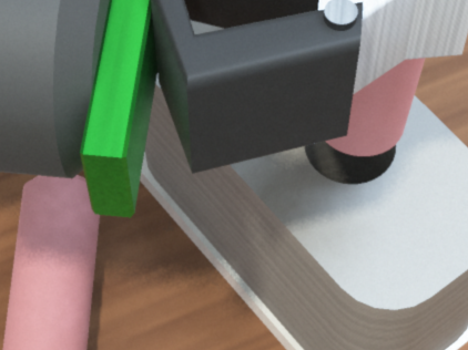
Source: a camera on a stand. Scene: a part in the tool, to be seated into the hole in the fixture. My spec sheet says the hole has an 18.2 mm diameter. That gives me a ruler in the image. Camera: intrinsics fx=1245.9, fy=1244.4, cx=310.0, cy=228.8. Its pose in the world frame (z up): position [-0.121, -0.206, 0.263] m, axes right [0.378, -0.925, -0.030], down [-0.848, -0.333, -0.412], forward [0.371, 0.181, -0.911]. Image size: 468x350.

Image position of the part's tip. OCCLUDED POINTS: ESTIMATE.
(357, 124)
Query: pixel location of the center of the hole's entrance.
(350, 144)
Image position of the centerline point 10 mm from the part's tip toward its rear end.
(365, 92)
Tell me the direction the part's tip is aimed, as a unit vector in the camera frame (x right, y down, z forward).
[-0.11, 0.52, 0.85]
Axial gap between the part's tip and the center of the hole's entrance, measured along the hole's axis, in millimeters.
7.4 mm
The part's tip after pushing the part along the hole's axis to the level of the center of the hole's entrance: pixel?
(354, 144)
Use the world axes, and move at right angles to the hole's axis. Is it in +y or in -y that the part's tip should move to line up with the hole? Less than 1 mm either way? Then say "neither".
neither
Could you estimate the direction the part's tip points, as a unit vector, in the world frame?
[-0.17, 0.08, -0.98]
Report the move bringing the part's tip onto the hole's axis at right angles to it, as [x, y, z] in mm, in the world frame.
[-0.3, 0.8, 0.1]
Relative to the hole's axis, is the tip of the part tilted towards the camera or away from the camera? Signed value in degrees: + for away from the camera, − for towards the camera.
-4
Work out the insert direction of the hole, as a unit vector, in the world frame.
[-0.09, 0.05, -0.99]
